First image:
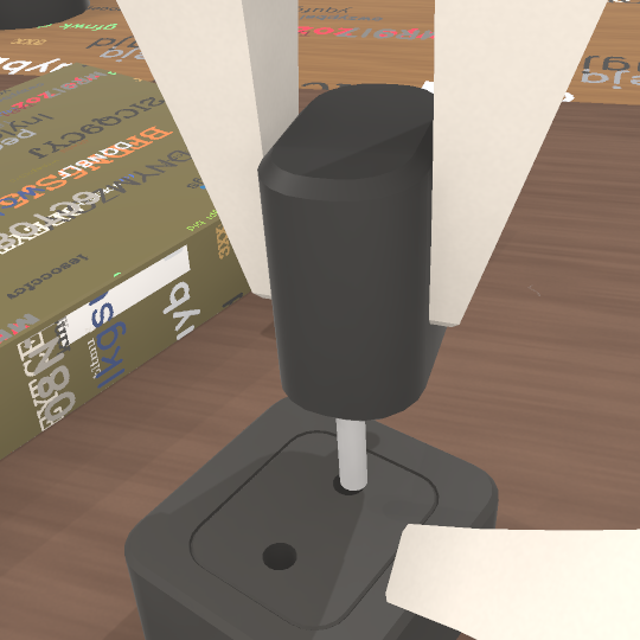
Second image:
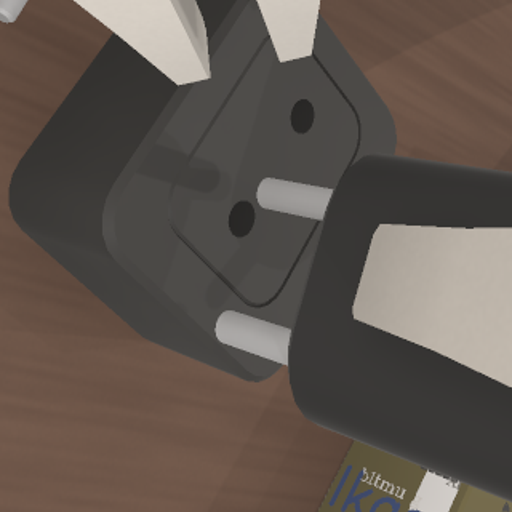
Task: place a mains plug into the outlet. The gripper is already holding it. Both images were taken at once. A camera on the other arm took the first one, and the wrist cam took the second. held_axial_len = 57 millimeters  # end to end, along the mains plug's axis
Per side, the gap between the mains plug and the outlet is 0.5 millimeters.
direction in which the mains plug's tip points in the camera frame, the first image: [0.11, 0.81, 0.58]

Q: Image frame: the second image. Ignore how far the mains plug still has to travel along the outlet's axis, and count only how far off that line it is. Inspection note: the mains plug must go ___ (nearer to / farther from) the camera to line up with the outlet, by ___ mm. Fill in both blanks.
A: Farther from, 7 mm

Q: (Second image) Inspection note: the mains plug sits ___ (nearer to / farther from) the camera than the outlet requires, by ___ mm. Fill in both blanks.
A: Nearer to, 7 mm

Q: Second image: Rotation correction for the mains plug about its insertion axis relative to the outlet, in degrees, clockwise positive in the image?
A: +18

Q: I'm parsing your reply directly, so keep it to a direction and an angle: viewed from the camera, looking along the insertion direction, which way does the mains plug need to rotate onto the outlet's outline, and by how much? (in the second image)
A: clockwise 18°
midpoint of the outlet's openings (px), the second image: (273, 166)

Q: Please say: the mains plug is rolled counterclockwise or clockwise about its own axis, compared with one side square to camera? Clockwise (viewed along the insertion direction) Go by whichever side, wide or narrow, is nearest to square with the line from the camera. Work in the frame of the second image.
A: clockwise
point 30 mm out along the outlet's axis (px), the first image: (307, 374)
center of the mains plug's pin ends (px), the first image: (369, 443)
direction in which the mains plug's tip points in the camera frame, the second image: [-0.70, -0.01, 0.71]
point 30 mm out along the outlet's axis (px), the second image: (439, 197)
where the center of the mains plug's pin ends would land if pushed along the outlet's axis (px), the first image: (369, 464)
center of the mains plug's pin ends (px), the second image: (244, 257)
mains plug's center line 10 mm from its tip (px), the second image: (298, 271)
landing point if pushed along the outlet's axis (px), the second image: (220, 250)

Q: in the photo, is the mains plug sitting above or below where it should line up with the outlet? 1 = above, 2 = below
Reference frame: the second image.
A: 2

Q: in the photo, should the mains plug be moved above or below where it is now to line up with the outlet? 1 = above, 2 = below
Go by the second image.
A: 1
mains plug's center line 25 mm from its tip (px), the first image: (365, 323)
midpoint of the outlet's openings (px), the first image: (315, 518)

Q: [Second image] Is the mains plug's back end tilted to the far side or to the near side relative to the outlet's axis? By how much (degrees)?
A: far side, 1 deg
